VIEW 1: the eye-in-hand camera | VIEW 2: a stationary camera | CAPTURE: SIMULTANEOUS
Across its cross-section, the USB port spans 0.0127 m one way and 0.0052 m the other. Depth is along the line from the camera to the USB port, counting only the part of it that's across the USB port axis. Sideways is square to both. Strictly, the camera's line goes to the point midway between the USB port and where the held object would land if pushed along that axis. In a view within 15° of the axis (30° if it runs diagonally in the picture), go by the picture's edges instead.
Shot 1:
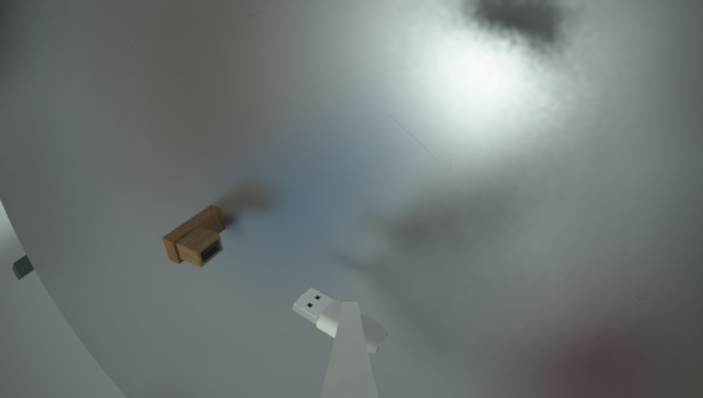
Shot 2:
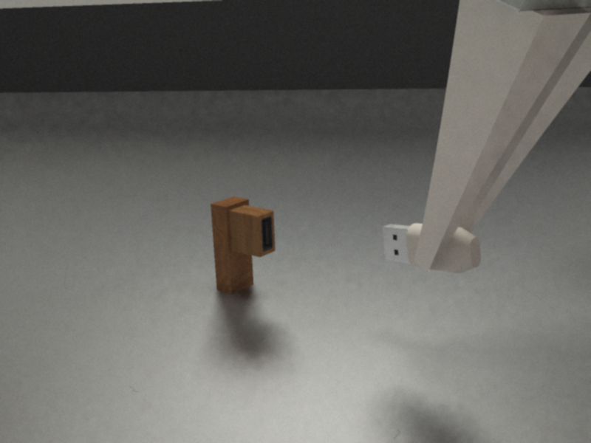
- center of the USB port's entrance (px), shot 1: (210, 250)
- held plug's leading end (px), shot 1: (301, 298)
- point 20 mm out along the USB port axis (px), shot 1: (241, 262)
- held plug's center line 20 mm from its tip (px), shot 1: (343, 322)
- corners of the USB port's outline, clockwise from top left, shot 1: (200, 253), (217, 240), (219, 248), (203, 262)
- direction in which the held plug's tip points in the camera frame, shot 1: [-0.85, -0.37, 0.38]
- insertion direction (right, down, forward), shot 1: [-0.92, -0.19, 0.35]
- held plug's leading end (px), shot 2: (387, 241)
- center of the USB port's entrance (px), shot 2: (267, 233)
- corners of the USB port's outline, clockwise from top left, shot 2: (261, 220), (270, 217), (272, 247), (263, 250)
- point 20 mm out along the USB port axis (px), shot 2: (306, 242)
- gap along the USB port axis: 57.1 mm
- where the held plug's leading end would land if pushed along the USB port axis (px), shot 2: (265, 217)
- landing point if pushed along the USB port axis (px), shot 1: (201, 259)
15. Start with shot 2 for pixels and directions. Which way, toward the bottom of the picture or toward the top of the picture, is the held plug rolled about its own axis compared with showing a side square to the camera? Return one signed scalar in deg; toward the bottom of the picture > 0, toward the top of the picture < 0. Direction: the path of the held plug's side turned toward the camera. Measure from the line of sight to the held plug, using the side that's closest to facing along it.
18
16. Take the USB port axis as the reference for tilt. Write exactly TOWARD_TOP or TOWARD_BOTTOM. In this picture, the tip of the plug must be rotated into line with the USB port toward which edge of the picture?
TOWARD_TOP
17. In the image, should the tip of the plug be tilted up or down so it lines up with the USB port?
up
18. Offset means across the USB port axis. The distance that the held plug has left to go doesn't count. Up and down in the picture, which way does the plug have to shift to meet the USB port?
Down
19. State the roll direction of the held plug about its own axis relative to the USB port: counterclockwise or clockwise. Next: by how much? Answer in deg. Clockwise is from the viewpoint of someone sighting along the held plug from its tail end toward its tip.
1° clockwise
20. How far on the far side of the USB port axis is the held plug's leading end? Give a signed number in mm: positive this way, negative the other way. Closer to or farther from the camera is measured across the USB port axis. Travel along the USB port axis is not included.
-3.4
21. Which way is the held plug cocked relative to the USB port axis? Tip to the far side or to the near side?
far side
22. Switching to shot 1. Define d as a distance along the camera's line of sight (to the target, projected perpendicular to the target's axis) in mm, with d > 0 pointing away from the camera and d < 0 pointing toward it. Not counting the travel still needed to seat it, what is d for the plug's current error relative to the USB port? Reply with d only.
-4.3
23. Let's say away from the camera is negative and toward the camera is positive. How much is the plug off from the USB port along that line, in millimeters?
+4.3 mm
